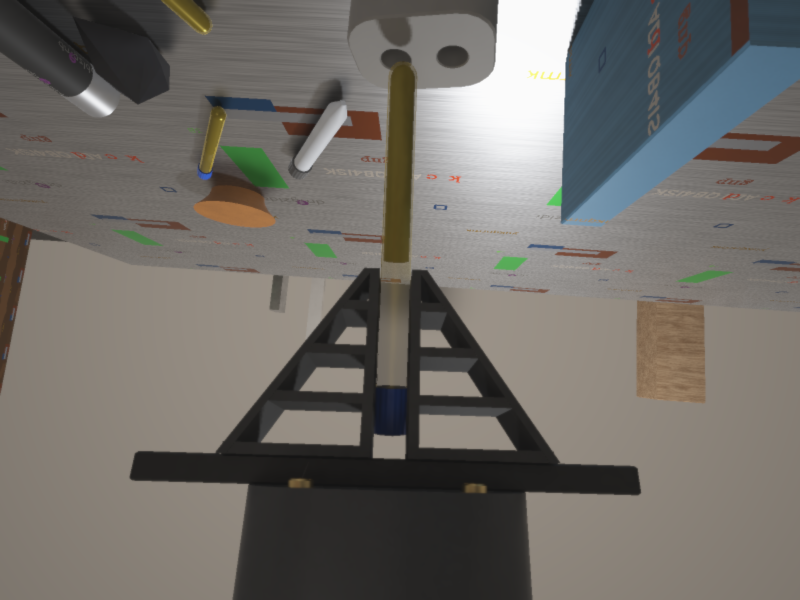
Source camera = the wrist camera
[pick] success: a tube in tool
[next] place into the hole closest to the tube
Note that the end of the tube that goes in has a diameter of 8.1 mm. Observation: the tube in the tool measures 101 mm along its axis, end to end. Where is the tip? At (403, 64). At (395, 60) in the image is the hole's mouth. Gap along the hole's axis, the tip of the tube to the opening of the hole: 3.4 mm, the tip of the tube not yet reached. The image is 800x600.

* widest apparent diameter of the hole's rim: 30 px
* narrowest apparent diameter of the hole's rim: 20 px
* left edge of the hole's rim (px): (380, 58)
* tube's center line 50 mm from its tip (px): (396, 240)
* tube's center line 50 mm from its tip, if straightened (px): (389, 237)
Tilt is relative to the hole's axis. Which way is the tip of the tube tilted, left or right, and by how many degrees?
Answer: Left, 2.5 degrees
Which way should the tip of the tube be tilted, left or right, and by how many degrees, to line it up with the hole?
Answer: Right, 2.5 degrees
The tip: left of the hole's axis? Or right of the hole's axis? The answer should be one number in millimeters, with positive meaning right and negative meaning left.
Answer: 2.2
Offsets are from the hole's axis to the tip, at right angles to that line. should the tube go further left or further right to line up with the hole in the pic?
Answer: further left
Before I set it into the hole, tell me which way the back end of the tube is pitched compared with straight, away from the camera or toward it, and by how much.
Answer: Away from the camera by 2.7°
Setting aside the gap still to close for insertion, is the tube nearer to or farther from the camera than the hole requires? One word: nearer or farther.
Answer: nearer
